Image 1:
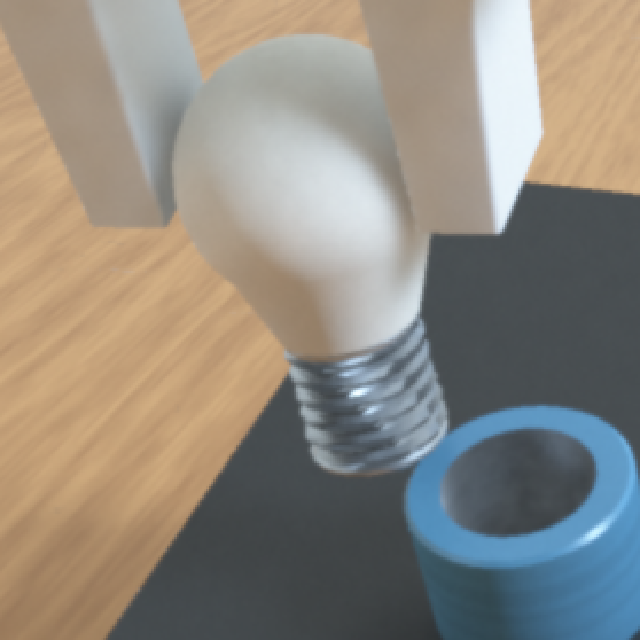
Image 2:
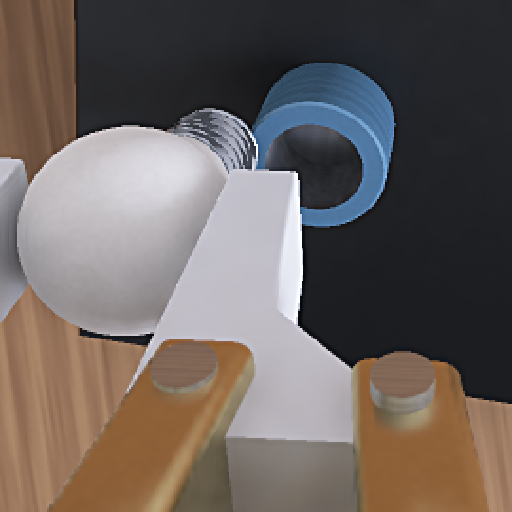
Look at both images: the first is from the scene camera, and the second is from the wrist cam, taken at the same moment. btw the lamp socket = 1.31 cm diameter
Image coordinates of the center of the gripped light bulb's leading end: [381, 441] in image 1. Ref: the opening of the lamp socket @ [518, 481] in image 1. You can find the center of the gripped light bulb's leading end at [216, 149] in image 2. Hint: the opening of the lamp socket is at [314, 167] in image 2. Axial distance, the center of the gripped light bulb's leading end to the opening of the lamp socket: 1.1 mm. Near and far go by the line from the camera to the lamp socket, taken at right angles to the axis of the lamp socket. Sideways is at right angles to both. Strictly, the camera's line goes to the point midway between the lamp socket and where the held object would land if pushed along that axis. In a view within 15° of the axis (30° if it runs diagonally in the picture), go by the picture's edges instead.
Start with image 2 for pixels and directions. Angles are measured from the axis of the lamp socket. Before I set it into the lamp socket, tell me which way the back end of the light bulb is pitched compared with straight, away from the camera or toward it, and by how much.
Toward the camera by 7°
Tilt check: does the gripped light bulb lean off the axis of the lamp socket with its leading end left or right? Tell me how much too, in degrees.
Right, 8°
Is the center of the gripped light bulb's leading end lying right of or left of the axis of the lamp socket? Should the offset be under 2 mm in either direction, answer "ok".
Left
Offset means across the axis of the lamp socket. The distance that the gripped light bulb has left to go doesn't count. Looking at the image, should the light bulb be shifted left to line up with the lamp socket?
No
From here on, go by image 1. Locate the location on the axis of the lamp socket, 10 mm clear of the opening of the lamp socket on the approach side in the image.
[495, 390]
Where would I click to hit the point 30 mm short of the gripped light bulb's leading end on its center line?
[294, 120]
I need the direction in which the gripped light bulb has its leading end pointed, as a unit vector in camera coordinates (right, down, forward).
[0.23, 0.83, 0.50]
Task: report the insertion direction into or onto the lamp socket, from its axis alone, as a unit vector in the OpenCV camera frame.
[0.21, 0.73, 0.65]
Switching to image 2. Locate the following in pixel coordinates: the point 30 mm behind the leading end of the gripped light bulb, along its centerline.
[112, 248]
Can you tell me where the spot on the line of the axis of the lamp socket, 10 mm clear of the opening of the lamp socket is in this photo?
[301, 208]
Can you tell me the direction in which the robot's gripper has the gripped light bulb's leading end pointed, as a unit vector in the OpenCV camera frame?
[0.10, -0.31, 0.95]
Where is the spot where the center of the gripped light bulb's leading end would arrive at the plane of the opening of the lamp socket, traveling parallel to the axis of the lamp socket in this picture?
[218, 145]
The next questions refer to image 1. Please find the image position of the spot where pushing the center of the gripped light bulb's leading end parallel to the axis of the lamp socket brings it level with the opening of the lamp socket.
[384, 451]
